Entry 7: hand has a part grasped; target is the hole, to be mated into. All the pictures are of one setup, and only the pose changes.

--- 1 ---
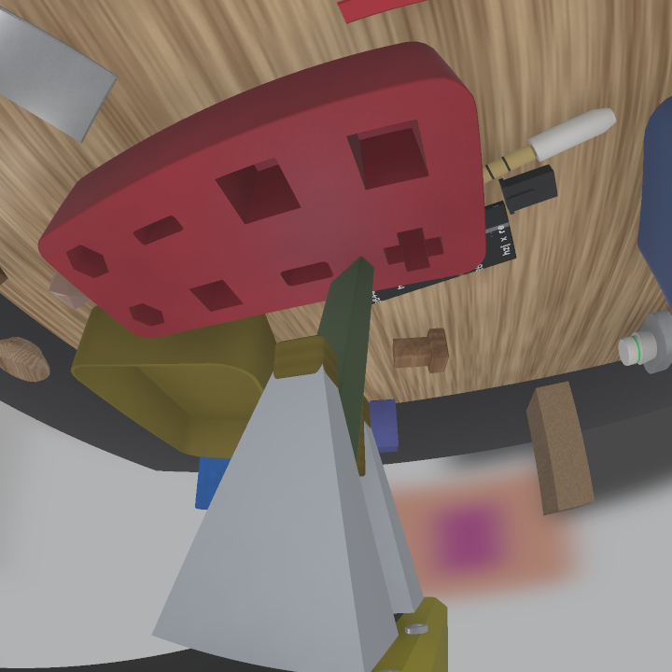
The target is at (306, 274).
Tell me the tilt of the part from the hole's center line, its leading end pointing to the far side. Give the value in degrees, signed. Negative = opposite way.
+20
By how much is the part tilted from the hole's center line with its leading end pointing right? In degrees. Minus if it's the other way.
+8
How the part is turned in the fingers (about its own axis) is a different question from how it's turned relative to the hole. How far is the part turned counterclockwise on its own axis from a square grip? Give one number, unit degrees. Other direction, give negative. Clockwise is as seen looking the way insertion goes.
+31
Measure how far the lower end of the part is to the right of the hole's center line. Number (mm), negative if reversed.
+16
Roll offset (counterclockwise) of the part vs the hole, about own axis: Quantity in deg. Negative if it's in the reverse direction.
+31
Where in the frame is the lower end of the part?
(351, 276)

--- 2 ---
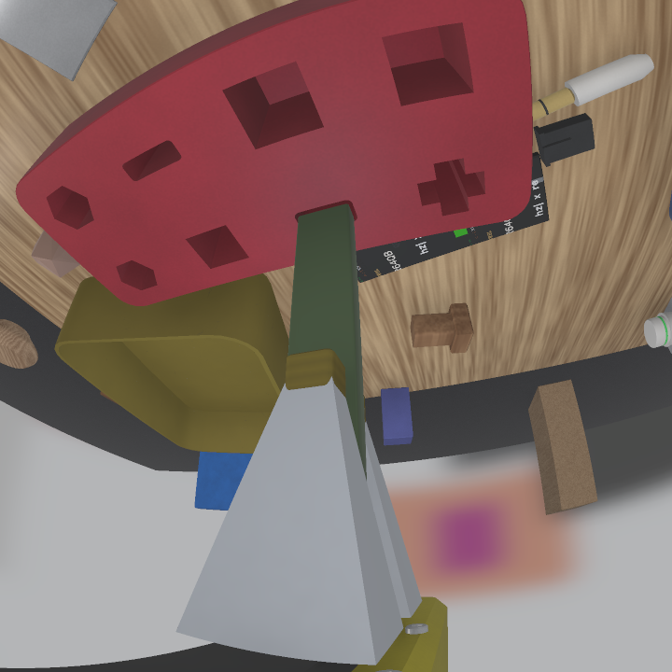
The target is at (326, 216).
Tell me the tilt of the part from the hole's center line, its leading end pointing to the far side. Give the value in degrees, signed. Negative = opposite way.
0
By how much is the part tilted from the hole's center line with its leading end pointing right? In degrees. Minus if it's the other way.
0
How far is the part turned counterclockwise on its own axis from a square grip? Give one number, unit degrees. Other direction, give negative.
0
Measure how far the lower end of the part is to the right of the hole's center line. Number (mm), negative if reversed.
0
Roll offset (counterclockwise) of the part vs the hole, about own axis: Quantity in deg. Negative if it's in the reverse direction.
0
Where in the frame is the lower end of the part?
(326, 217)

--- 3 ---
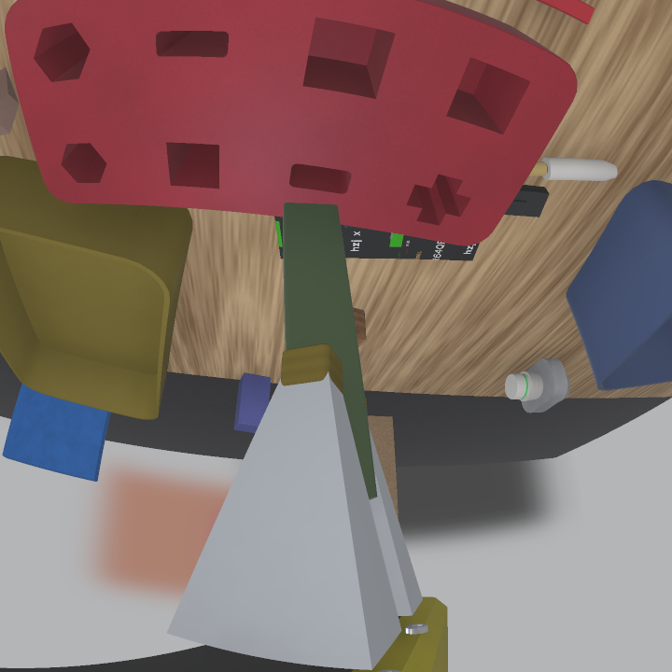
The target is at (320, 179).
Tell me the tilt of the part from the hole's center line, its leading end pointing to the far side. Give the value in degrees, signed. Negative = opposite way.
-2
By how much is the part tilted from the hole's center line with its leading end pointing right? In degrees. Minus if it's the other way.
-5
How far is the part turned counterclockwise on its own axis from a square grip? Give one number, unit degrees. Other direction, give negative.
-27
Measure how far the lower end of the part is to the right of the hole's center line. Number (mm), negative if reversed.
-3
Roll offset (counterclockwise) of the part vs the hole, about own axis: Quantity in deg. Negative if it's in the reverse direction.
+3
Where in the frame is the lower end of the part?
(310, 211)

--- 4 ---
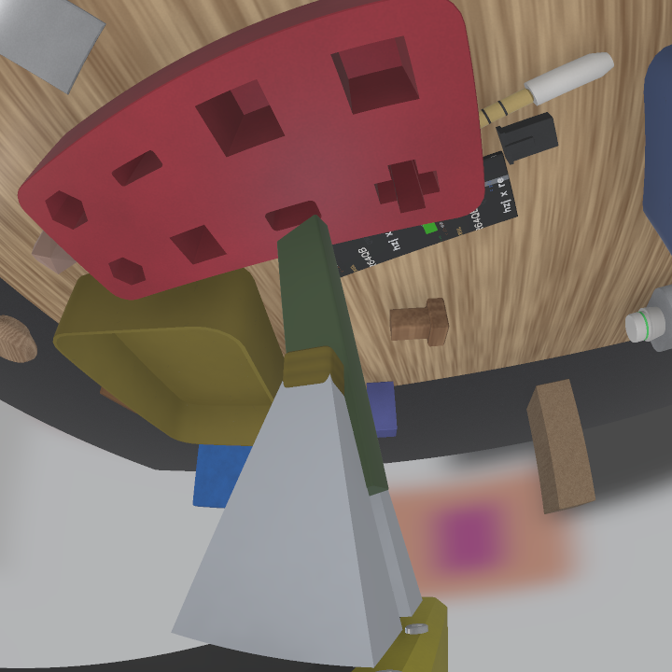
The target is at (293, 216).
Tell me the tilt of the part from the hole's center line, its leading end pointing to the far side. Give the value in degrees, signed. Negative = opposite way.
+7
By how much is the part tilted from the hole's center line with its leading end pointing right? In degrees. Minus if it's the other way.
-8
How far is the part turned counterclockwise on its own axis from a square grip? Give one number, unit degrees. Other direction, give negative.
+17
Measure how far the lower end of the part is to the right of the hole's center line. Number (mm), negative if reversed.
+3
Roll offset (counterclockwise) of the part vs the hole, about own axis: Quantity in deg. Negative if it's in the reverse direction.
+17
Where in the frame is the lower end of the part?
(302, 234)

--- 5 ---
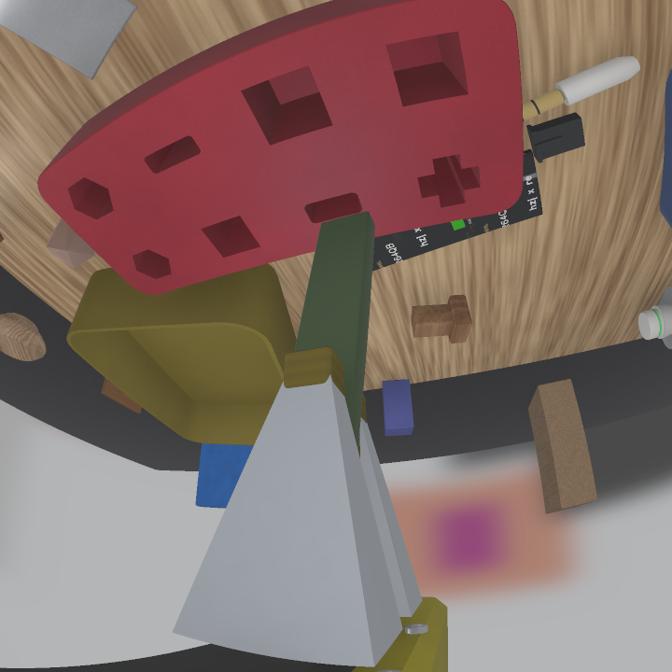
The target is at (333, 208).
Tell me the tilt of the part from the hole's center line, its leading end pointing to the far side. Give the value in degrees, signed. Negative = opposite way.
+2
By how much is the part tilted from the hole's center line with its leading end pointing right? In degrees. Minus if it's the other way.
+7
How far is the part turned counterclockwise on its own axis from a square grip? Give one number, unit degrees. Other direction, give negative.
+6
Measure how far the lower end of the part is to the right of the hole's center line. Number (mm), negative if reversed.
+4
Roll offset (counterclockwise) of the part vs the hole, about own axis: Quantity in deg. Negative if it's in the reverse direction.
+6
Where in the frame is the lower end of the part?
(347, 224)

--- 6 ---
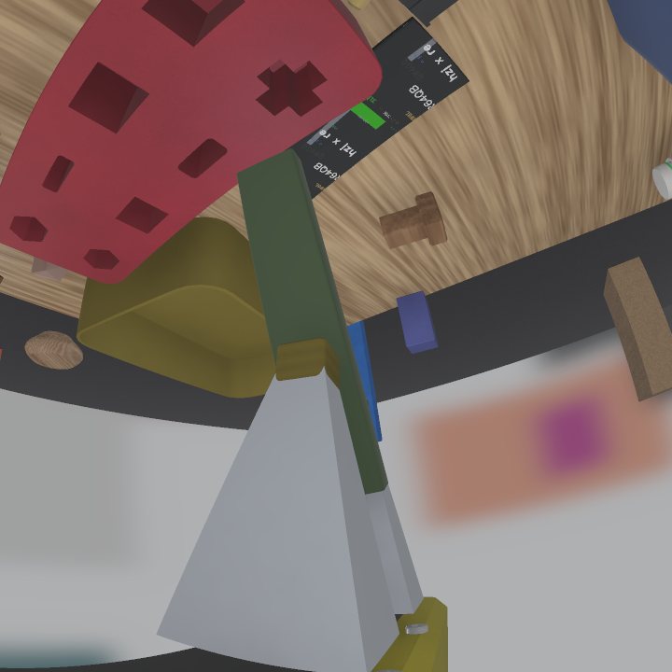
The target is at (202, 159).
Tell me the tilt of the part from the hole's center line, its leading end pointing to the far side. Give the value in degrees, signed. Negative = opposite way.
-9
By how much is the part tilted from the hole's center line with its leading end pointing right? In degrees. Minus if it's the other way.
-10
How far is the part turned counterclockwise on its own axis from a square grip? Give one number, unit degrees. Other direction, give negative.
+3
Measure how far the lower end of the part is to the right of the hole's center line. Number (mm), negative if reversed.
+20
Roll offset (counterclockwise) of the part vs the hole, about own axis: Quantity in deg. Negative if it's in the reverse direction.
-15
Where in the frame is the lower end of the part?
(268, 166)

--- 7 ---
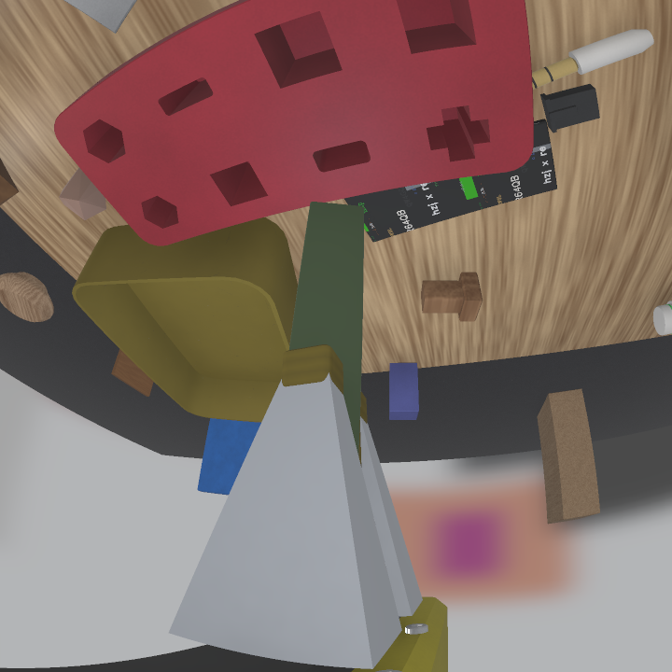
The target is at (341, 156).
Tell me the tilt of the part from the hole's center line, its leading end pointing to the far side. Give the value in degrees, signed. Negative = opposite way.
-1
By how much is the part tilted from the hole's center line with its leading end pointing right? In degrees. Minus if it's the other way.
0
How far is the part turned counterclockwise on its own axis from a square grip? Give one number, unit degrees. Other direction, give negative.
-23
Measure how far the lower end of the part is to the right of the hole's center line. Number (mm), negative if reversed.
0
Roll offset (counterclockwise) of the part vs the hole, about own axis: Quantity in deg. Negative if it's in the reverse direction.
-23
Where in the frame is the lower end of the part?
(336, 211)

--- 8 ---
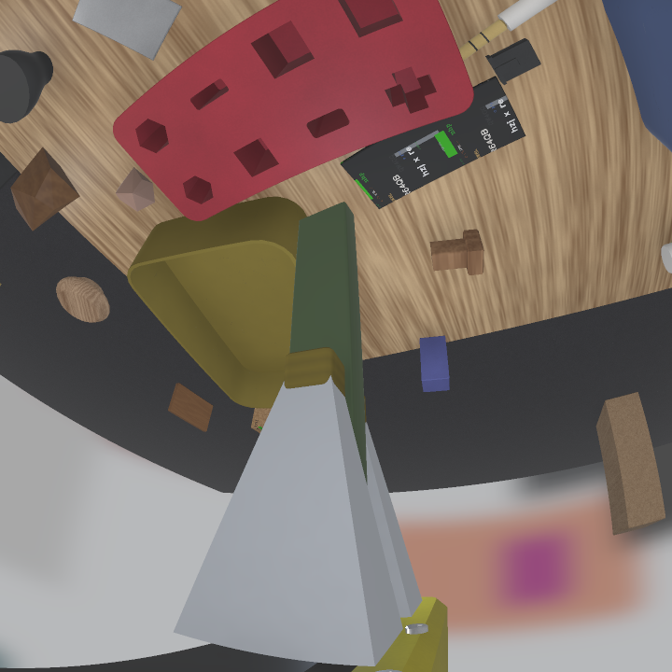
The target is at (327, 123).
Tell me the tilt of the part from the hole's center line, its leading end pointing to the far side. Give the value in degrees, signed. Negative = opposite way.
-3
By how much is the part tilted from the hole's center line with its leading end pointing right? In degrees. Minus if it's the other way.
-6
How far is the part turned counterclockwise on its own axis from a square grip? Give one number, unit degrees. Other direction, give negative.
+10
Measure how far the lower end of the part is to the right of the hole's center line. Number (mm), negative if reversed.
+7
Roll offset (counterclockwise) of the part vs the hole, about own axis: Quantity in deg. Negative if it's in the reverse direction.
0
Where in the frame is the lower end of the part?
(326, 218)
